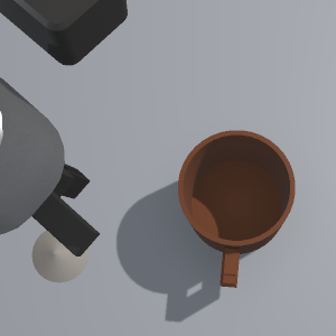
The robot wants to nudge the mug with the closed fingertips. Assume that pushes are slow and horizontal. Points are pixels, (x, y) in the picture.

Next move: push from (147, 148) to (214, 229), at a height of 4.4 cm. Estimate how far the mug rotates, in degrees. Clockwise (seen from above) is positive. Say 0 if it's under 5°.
-37
